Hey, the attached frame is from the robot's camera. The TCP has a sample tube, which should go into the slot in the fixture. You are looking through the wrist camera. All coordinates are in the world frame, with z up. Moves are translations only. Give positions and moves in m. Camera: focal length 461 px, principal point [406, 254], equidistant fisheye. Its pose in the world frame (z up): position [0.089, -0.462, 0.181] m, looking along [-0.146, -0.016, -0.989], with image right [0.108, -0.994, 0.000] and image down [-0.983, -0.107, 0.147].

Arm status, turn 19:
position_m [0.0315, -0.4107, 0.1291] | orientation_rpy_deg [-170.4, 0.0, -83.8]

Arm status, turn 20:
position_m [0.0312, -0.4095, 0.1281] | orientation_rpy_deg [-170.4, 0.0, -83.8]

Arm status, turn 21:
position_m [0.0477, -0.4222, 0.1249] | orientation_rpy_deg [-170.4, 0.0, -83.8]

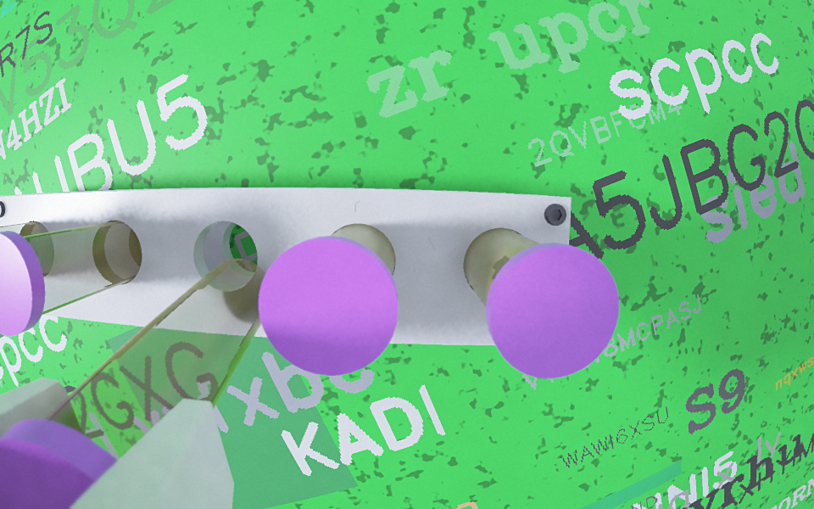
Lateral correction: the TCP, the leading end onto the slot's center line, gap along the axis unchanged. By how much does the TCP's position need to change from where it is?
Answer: [0.0101, 0.0066, 0.0000]

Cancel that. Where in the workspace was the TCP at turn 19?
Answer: [0.0315, -0.4107, 0.1291]
